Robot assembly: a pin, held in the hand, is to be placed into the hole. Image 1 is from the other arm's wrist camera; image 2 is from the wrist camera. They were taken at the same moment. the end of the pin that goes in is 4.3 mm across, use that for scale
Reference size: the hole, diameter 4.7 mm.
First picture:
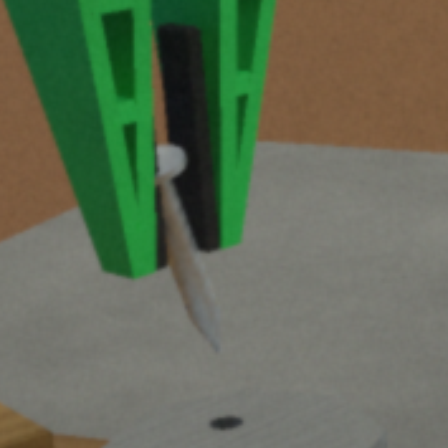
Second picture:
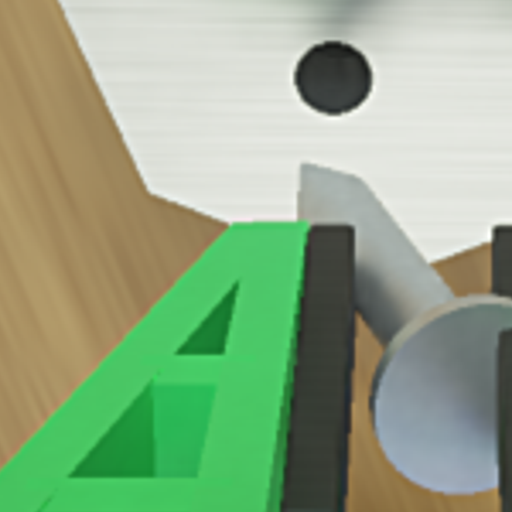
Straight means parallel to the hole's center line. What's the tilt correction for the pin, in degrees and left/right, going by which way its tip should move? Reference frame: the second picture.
17° right
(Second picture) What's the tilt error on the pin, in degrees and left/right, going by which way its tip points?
17° left
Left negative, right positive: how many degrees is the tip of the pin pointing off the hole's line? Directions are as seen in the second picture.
-17°
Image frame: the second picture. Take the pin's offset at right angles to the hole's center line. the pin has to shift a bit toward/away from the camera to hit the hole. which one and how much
toward, 1.8 mm
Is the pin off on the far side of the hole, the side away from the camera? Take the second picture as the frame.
Yes
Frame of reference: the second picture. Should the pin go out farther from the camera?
No
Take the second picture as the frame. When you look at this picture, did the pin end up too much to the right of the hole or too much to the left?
left
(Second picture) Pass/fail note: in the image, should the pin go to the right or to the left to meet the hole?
To the right
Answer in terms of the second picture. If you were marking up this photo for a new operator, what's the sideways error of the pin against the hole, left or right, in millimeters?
Left, 1.1 mm
